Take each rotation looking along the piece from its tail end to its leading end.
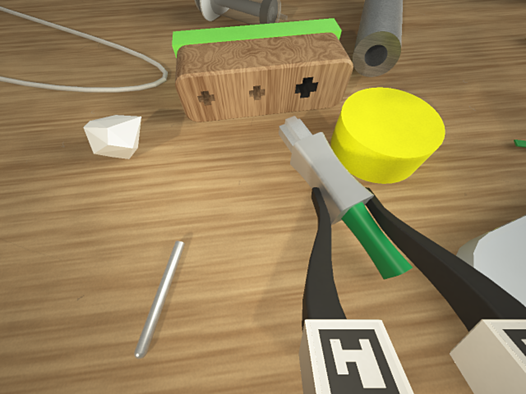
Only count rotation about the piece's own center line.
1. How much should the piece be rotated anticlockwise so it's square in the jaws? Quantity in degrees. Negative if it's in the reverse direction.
0
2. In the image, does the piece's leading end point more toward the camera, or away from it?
away
